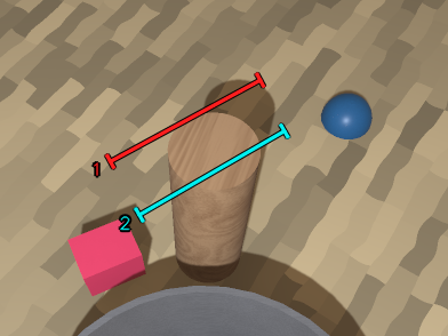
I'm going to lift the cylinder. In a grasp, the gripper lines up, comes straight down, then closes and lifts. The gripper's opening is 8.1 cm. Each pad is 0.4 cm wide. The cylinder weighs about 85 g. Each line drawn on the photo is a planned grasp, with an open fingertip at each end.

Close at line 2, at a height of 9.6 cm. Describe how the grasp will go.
It's held firmly, and lifts cleanly.
